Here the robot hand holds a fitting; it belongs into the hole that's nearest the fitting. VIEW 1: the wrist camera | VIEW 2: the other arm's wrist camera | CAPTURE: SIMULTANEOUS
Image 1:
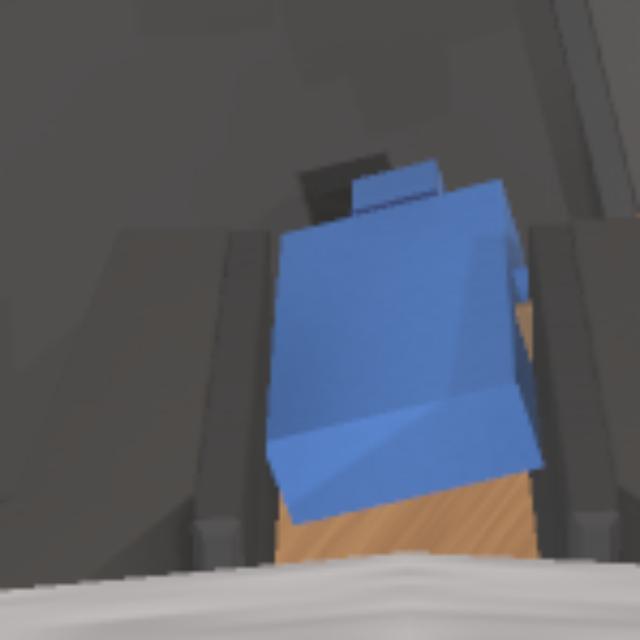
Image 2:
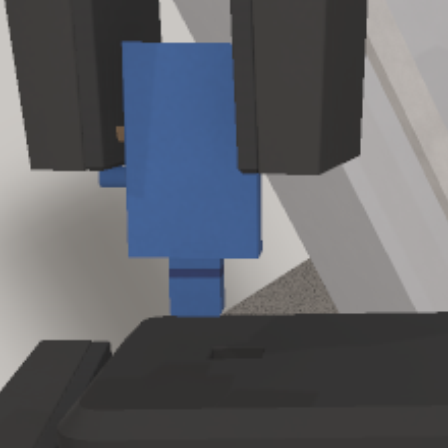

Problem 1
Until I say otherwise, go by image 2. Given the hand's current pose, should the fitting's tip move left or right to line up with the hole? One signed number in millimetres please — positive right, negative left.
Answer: 4.0
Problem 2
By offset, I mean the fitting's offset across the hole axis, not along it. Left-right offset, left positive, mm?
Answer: 4.0 mm
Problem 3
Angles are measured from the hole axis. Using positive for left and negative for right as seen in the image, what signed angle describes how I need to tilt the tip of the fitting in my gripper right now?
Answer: -2°
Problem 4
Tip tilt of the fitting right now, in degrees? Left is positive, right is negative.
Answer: +2°
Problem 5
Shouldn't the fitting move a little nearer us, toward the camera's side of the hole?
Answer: No
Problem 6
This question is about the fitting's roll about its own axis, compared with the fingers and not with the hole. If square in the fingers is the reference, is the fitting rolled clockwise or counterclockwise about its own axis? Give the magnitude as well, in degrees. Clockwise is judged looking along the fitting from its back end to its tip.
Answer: Counterclockwise, 15°
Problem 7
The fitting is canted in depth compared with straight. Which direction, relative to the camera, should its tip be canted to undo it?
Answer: Away from the camera
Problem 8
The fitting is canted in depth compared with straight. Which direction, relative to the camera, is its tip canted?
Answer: Toward the camera
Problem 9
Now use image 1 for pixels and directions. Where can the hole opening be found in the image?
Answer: [350, 195]
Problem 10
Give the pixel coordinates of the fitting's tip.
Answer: [402, 195]
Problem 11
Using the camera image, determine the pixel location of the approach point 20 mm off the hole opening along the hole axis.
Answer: [347, 339]
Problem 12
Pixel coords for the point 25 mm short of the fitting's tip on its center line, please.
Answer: [403, 417]
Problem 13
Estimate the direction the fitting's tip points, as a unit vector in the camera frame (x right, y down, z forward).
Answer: [0.00, -0.48, 0.88]
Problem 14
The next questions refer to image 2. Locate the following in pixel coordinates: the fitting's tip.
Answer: [197, 312]
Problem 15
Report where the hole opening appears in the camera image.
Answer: [236, 352]
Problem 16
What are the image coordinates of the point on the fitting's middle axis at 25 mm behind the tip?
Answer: [193, 78]
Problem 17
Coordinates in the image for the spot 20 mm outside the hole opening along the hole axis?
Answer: [227, 172]
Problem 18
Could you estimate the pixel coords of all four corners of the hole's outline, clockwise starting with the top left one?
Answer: [213, 346], [264, 346], [260, 357], [207, 358]
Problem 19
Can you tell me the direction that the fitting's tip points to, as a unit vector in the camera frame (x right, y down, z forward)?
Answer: [-0.01, 0.98, 0.19]
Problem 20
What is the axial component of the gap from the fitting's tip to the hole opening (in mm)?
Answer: 5.0 mm
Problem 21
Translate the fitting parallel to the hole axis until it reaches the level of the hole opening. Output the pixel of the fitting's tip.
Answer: [200, 356]
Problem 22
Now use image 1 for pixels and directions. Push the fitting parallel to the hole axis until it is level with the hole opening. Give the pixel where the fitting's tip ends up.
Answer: [402, 163]
